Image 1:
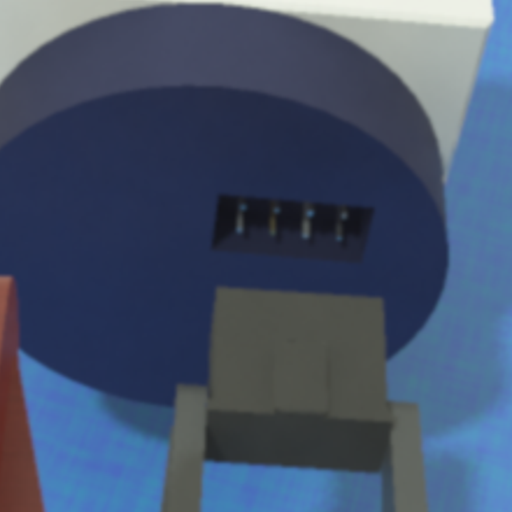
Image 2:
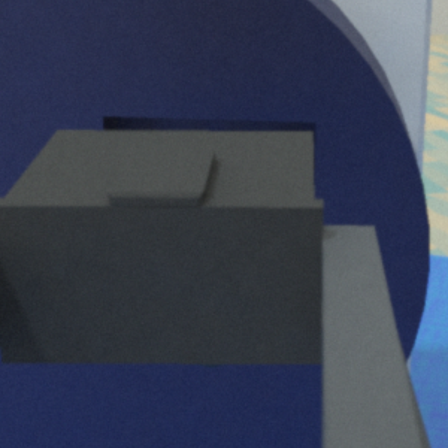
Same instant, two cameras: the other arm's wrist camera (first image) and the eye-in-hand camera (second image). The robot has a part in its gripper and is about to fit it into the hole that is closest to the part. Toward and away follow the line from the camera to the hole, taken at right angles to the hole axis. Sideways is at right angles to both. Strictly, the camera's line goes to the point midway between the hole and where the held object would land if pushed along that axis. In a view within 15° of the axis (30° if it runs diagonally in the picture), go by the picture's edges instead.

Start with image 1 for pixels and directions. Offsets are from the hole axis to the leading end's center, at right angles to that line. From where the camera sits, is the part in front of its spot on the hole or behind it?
in front
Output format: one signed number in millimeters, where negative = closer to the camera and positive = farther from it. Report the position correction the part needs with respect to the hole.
5.2
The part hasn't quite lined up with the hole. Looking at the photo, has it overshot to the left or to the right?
It has overshot to the right.
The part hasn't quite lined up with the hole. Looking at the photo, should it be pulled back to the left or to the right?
It should be pulled back to the left.
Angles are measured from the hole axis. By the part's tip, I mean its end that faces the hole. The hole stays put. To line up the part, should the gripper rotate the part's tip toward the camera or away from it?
Rotate the tip 2° away from the camera.
